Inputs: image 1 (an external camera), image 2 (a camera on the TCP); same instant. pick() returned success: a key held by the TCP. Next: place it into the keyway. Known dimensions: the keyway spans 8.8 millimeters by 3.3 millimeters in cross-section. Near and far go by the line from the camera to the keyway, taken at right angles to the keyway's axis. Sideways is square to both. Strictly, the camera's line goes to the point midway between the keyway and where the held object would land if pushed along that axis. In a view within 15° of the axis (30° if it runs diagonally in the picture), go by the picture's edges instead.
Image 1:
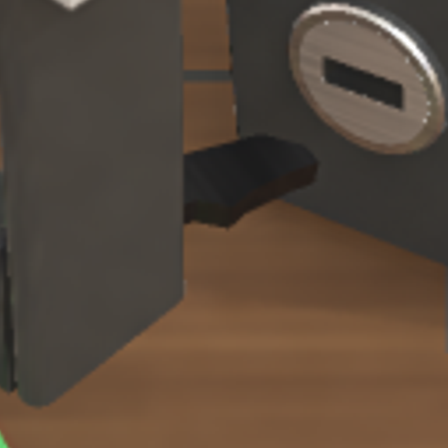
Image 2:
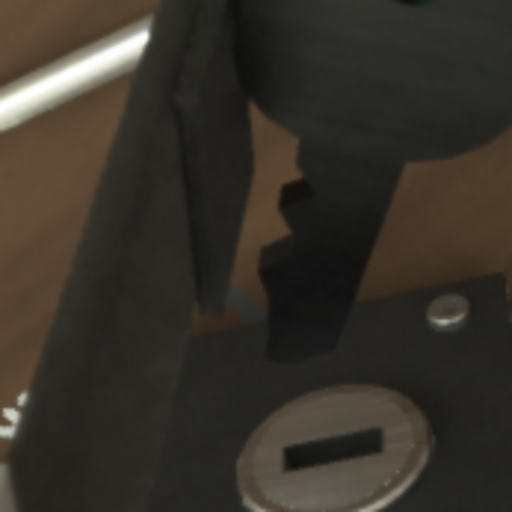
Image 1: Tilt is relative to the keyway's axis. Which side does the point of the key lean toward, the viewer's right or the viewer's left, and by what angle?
The viewer's right, 28.7°

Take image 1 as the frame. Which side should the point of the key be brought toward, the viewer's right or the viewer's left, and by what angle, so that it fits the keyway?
The viewer's left, 28.7°

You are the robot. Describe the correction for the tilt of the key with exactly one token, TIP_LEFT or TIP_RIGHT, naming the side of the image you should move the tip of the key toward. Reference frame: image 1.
TIP_LEFT

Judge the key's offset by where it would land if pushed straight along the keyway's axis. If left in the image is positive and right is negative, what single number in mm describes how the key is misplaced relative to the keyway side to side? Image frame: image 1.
-1 mm

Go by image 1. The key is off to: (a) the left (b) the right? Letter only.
b

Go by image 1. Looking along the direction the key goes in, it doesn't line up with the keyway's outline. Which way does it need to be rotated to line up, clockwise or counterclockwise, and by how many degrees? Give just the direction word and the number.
counterclockwise 6.2

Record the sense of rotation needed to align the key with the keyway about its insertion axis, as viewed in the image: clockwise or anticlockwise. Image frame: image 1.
anticlockwise
